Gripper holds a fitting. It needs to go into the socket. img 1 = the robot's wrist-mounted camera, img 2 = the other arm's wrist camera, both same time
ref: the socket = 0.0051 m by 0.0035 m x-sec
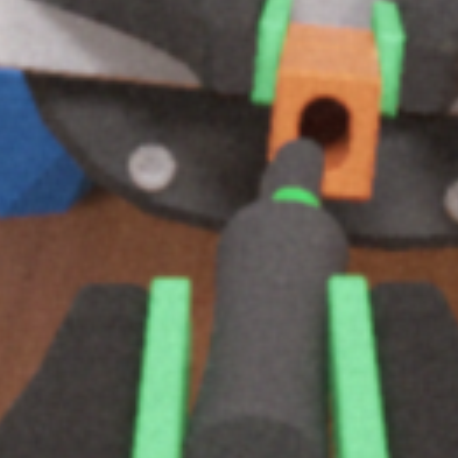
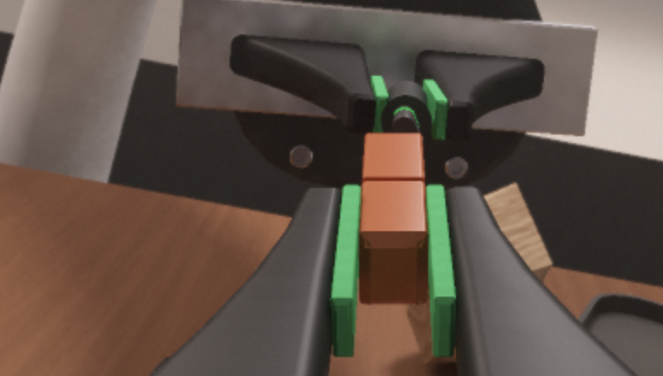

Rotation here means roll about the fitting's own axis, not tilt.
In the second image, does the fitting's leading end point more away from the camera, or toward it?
toward
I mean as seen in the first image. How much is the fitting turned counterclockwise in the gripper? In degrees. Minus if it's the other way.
-27
